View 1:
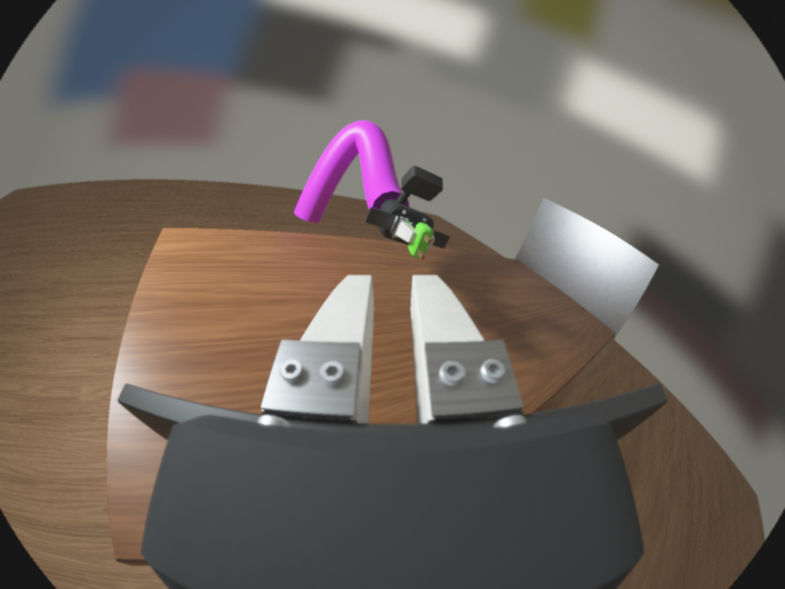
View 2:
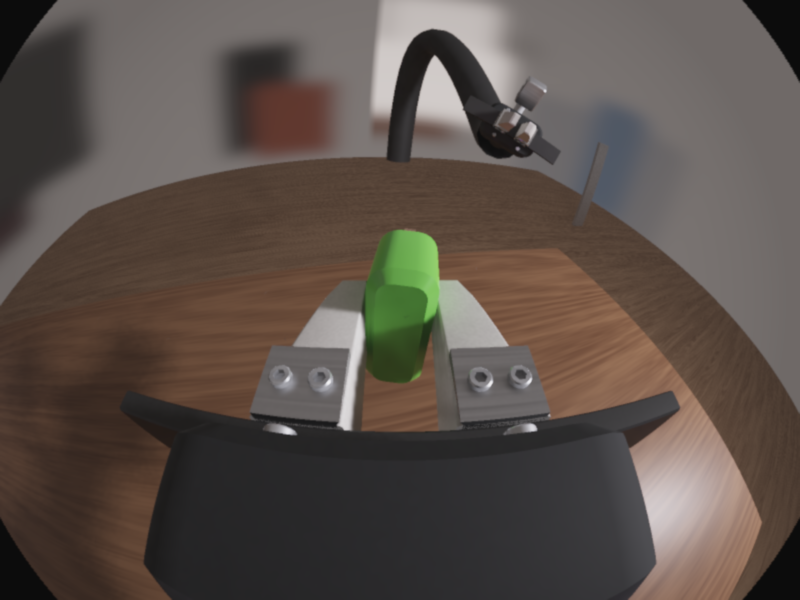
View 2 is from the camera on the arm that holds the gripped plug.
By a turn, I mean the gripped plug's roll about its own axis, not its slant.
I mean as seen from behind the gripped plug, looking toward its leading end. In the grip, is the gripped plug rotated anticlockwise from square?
No
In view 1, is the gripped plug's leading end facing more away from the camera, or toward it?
Toward
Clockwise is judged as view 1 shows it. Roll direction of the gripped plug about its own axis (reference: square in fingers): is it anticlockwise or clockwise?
Anticlockwise
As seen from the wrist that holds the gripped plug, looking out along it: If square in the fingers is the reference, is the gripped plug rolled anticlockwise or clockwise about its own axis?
Clockwise
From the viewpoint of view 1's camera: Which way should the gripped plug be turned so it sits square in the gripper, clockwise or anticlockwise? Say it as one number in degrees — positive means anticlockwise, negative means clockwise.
-5.2
